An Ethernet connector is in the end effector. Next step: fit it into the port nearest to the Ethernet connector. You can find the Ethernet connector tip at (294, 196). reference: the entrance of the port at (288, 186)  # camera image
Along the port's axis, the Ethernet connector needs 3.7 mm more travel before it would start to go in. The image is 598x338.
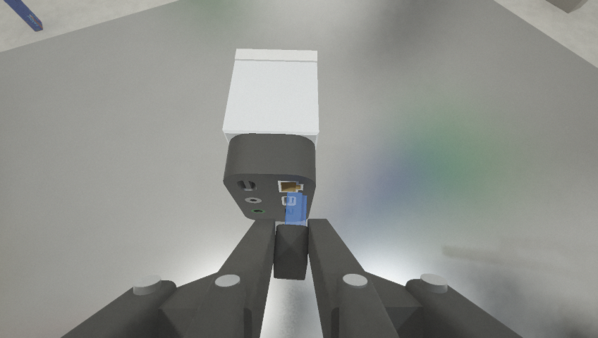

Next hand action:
Swing the Ethernet connector's rear end 2° right, pivoting on its leading end. Move the Ethernet connector 3.0 mm left and 2.2 mm closer to the camera. Then slide it straight in.
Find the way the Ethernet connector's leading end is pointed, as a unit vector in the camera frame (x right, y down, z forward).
[0.06, -0.90, 0.44]
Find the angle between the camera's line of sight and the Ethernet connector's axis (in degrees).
71
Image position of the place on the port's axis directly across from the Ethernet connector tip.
(288, 194)
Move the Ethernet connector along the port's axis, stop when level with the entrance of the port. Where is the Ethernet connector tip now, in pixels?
(294, 188)
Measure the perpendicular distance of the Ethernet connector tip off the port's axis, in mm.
3.7
